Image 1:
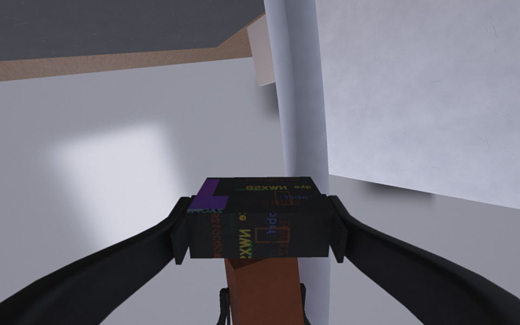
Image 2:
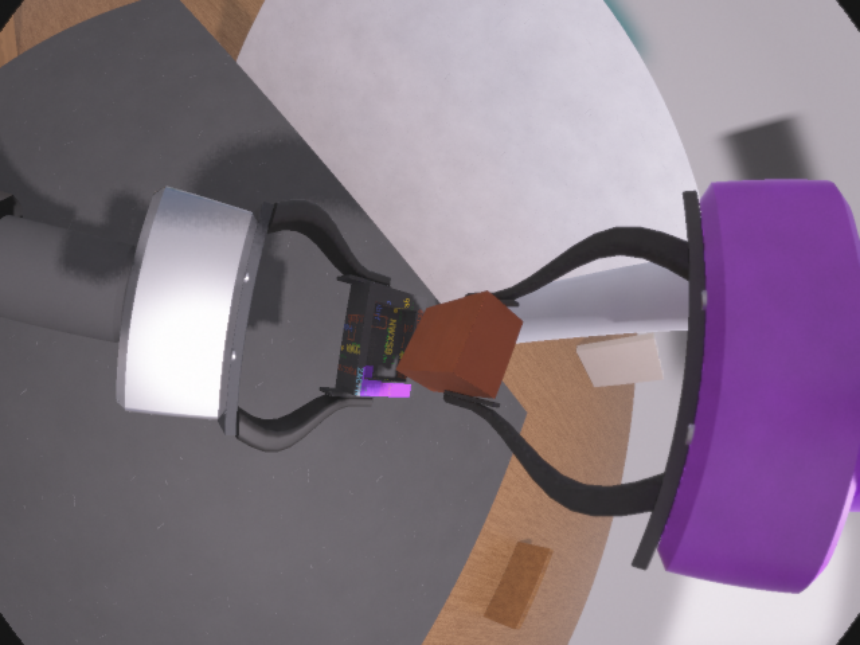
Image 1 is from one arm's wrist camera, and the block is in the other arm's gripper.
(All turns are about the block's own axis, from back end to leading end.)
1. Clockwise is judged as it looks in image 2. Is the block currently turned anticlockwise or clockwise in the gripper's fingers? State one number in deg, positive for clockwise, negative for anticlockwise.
18
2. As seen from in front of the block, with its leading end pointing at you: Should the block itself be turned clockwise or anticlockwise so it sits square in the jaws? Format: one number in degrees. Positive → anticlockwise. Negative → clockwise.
-18
